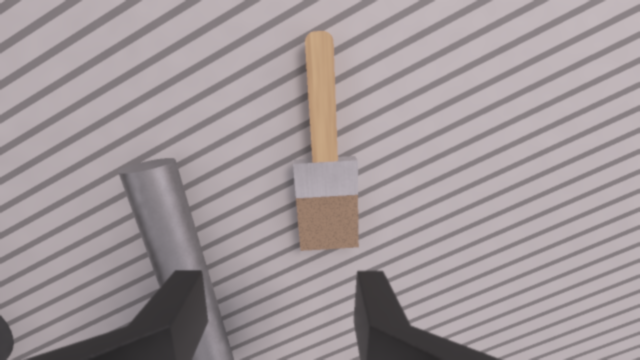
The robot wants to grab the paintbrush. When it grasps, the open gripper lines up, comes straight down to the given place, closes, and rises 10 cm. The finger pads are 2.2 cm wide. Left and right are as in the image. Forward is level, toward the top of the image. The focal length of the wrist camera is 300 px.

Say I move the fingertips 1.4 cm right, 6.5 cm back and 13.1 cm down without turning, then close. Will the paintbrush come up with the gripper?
No

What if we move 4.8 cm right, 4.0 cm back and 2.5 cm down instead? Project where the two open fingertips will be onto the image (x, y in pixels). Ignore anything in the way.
[337, 329] and [445, 329]

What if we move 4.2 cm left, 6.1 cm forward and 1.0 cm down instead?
[53, 110] and [222, 113]

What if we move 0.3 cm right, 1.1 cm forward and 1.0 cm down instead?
[218, 252] and [359, 253]

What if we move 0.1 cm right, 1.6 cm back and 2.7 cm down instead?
[232, 285] and [347, 285]

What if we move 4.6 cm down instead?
[237, 232] and [342, 232]

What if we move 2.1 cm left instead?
[143, 298] and [294, 298]

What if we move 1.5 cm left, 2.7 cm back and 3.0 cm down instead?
[201, 300] and [311, 300]
